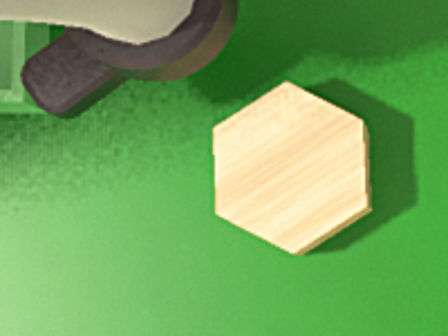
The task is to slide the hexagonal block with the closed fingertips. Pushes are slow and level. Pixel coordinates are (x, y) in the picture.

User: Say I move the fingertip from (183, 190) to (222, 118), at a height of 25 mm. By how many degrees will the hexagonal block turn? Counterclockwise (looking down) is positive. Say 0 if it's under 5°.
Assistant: -15
